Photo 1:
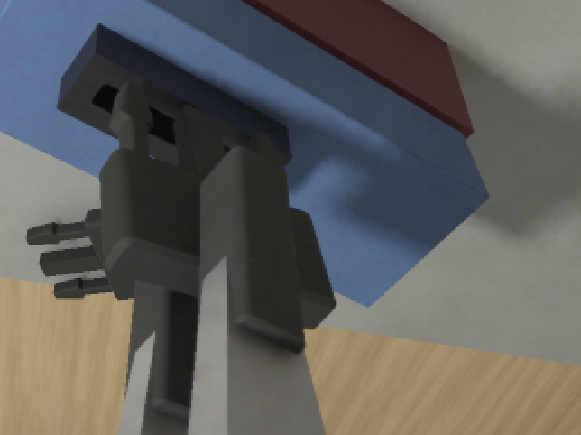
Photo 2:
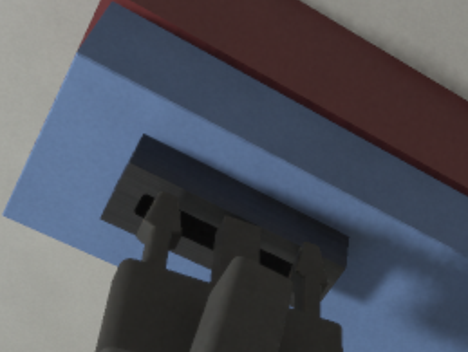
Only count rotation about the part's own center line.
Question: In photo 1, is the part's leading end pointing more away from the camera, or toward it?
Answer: Away
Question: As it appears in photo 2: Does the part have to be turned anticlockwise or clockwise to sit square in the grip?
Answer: Clockwise
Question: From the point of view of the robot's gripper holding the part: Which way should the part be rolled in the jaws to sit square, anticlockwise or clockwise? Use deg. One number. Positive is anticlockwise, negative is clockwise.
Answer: -4
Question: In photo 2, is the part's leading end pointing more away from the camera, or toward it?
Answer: Away
